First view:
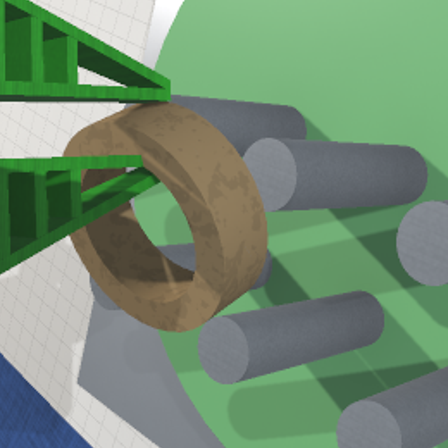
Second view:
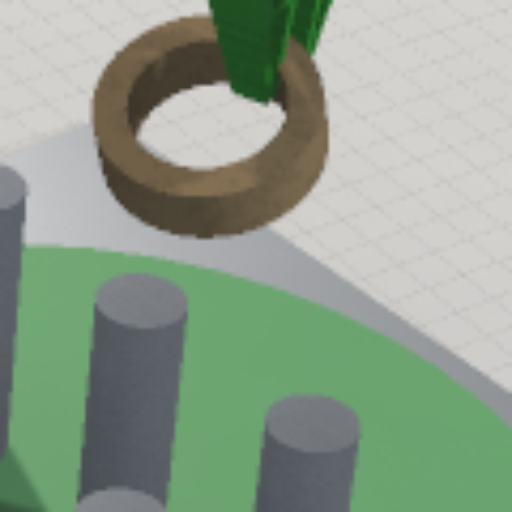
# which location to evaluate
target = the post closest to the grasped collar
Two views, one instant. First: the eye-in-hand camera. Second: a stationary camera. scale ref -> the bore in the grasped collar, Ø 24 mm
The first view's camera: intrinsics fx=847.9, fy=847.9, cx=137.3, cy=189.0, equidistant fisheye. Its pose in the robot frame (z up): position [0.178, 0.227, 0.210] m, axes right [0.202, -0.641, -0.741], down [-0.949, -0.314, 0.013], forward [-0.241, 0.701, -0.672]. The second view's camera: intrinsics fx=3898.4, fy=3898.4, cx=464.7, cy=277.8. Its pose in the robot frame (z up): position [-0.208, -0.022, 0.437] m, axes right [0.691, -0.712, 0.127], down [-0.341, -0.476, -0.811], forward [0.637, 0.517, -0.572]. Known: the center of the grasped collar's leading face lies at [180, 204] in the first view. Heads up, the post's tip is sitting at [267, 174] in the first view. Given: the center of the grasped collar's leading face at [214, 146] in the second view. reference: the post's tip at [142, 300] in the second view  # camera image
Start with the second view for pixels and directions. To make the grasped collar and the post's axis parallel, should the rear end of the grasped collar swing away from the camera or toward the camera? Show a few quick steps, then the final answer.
If it were straight, the grasped collar would be seen about 57° from end-on
It's seen about 38° from end-on
Its rear end leans 57 - 38 = 19° toward the camera, so its leading end points away from the camera
Answer: Away
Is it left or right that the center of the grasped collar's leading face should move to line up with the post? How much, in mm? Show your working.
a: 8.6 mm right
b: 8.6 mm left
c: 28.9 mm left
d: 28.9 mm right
Leading end at [214, 146], post at [142, 300]
Gap along the axis ≈ 36.3 mm
Pushed straight on, it lands at [193, 341]
Its miss has a component of 55.4 px right
Scale that way ≈ 6.44 px/mm
Offset = 55.4 / 6.44 = 8.6 mm
Answer: b
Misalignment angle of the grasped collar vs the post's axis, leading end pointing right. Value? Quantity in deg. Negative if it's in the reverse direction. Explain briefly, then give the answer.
Leading end at [214, 146]
10 mm back along its center line: [207, 105]
If it were straight, that would be at [220, 90]
The difference has a component of 11.5 px left
At about 6.78 px/mm, that's 11.5 / 6.78 = 1.7 mm
Its rear end leans asin(1.7 / 10) = 10° that way, so its leading end points right
Answer: 10
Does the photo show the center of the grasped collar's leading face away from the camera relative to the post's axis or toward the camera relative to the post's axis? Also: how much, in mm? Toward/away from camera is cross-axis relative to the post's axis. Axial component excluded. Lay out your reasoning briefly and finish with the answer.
The second view: leading end at [214, 146], post at [142, 300]
The first view: leading end at [180, 204], post at [267, 174]
Let g be the gap along the axis, d the offset away from the second view's camera, and s the offset to the right in the second view
s ≈ 8.6 mm
In the second view it looks 23.9 mm out along the axis: 0.81 g + 0.58 d - 0.01 s = 23.9
In the first view it looks 4.6 mm across the axis (down is positive): -0.89 d - 0.45 s = 4.6
Solving: g = 36.4 mm, d = -9.5 mm
Answer: Toward, 9.5 mm
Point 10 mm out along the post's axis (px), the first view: [234, 174]
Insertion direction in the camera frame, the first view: [0.74, -0.01, 0.67]
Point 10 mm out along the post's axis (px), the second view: [147, 248]
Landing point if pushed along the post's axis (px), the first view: [316, 199]
